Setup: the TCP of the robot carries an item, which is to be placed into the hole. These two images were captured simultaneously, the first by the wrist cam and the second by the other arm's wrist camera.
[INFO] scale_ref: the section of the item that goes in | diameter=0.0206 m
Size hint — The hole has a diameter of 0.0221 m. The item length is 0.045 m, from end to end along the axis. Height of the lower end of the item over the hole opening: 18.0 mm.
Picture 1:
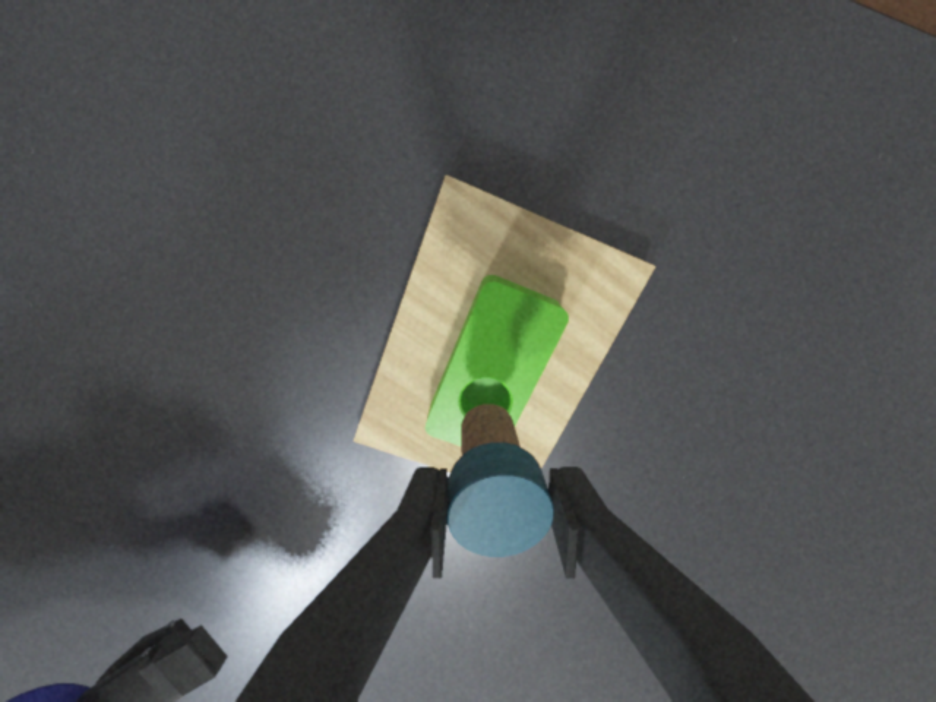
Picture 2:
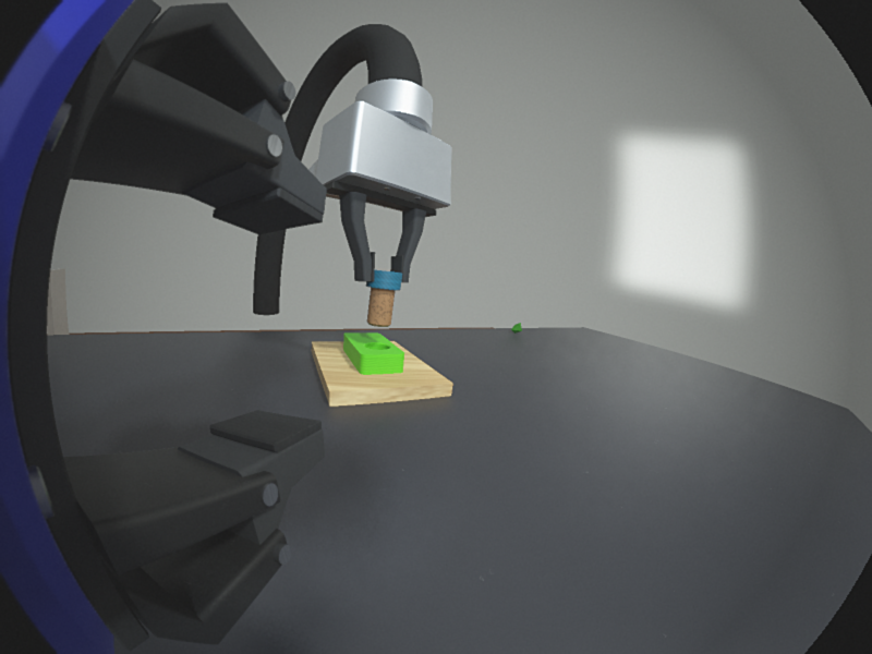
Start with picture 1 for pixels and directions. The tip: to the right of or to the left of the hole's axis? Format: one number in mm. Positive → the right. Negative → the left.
0.0
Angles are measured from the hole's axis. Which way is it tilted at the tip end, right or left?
left
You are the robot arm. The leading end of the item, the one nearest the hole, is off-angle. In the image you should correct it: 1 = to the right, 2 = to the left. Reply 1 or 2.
1
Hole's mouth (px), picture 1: (485, 401)
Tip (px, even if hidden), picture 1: (486, 425)
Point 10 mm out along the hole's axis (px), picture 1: (486, 414)
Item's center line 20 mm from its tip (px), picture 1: (491, 458)
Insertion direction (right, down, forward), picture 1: [0.00, -0.34, 0.94]
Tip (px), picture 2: (378, 325)
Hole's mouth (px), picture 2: (377, 345)
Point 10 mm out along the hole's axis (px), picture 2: (378, 334)
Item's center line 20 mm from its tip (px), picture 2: (381, 301)
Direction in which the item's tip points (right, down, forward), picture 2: [-0.14, 0.98, 0.15]
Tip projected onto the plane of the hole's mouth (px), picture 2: (377, 345)
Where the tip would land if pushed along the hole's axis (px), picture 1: (485, 401)
